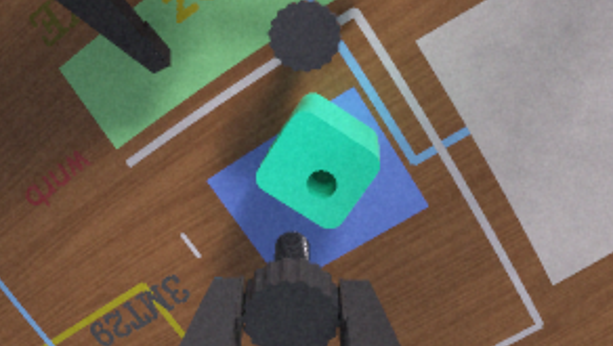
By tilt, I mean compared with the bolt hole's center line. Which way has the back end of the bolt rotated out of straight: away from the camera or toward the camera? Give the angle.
Away from the camera, 6°

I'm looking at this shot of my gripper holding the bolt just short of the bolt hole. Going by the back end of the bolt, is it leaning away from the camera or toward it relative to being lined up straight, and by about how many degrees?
Away from the camera, 6°

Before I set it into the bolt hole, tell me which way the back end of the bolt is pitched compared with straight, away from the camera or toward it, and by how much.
Away from the camera by 6°

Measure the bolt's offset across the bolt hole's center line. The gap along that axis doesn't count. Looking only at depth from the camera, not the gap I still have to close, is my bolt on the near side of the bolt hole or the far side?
It's on the far side.

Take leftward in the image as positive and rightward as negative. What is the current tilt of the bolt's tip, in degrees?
7°

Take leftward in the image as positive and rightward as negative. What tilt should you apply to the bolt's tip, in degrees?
-7°

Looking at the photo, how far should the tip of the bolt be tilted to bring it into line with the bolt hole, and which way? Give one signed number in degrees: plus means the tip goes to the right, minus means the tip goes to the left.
7°

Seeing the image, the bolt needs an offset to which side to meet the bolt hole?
The right
